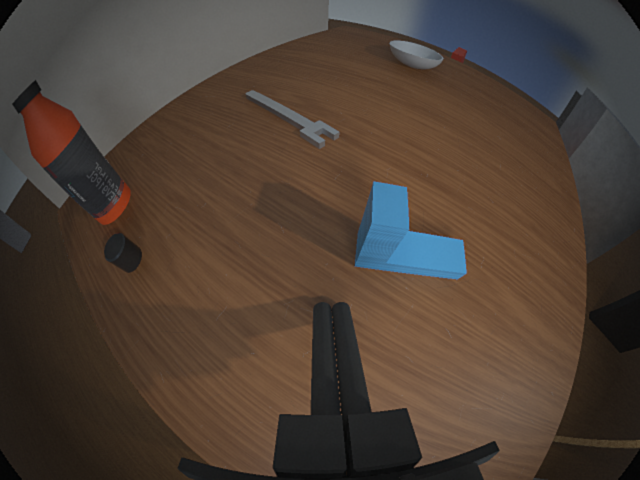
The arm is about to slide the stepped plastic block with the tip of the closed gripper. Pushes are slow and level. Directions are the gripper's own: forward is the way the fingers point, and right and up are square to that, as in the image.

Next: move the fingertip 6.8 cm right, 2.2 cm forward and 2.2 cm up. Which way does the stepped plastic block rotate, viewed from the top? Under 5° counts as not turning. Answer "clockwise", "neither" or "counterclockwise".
counterclockwise

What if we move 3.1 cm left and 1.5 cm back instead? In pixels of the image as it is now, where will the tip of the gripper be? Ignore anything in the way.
[284, 321]
